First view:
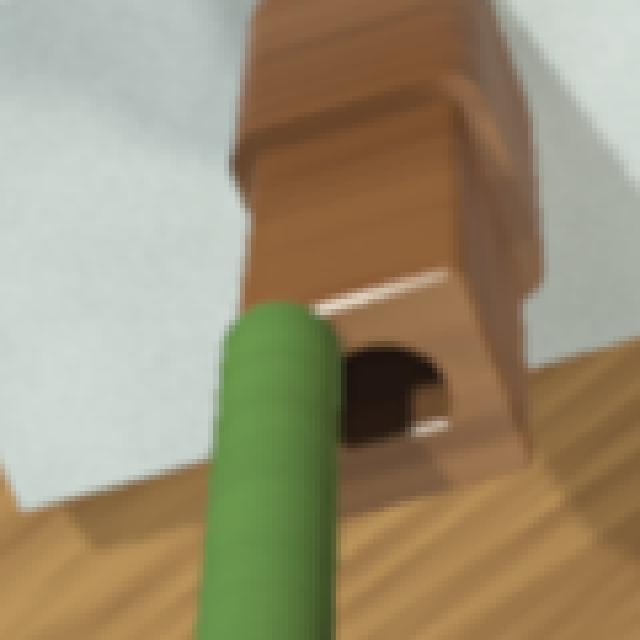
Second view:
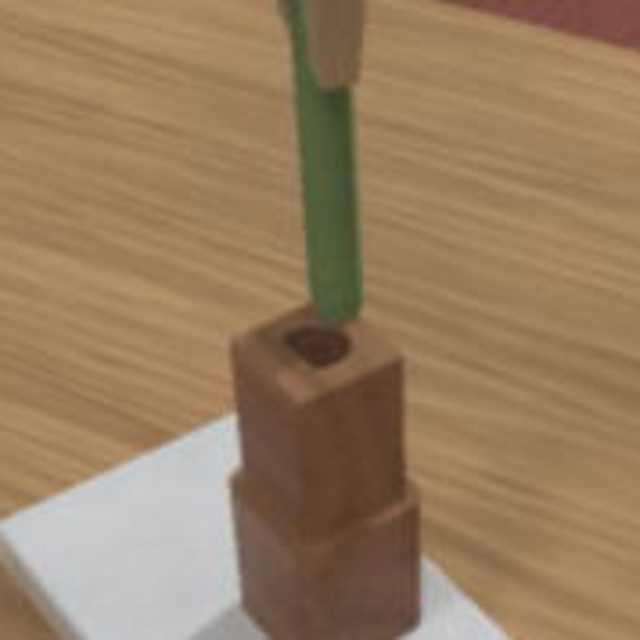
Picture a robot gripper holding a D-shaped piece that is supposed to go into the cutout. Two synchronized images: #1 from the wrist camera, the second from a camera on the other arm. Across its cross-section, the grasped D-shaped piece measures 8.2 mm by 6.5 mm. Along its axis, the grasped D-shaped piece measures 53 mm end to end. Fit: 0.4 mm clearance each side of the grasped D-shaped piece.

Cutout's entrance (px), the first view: [384, 403]
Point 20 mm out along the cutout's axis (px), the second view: [308, 217]

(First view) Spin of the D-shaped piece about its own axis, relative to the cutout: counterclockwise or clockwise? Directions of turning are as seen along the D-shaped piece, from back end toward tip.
Clockwise

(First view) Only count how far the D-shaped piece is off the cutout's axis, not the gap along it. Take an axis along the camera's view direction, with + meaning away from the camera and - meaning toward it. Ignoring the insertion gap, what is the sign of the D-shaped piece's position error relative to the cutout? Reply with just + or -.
-

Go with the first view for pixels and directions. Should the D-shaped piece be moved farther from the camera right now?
Yes
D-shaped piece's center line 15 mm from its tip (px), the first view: [273, 487]
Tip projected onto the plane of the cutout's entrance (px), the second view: [333, 307]
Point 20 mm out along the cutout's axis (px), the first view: [380, 592]
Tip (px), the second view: [333, 306]

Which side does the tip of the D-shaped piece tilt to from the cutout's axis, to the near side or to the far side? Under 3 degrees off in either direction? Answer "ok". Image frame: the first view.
ok
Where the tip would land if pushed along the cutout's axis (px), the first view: [281, 347]
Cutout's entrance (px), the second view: [315, 345]
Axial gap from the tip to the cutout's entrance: 0.2 mm
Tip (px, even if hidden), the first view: [281, 349]

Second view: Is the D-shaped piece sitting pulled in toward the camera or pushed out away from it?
Pushed out away from the camera, 7.9 mm.

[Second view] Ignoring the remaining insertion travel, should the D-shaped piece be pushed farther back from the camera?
No.
